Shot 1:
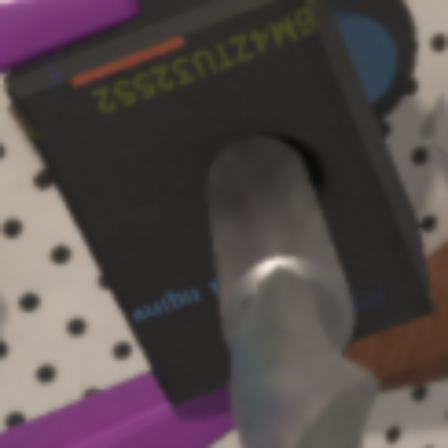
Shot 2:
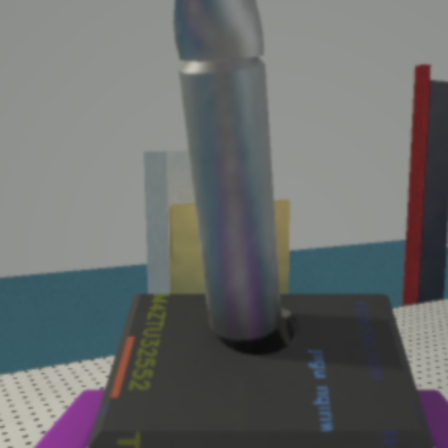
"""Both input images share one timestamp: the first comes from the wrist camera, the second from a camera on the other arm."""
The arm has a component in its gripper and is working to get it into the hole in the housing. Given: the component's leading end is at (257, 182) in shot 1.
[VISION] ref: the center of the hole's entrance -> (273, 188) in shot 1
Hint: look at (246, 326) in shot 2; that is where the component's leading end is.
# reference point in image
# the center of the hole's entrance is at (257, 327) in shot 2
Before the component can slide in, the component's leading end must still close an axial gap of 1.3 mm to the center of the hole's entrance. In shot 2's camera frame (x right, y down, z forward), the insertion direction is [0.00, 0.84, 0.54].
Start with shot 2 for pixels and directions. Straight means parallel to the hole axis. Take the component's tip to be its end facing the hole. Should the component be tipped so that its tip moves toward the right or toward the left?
Its tip should move toward the left.
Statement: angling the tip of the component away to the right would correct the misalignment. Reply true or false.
false
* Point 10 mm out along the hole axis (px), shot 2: (257, 279)
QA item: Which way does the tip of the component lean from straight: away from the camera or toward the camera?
The tip leans 8° toward the camera.
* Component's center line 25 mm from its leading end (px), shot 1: (274, 255)
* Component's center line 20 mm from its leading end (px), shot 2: (235, 214)
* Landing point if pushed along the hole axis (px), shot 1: (257, 177)
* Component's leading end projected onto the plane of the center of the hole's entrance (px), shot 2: (246, 332)
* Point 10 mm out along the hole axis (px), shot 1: (271, 224)
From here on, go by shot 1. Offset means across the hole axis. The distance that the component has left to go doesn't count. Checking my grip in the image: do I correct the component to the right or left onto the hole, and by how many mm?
Right, 2 mm
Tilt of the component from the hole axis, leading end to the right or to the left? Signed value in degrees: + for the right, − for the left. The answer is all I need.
-5
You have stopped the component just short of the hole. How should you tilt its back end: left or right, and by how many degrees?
Left, 5°
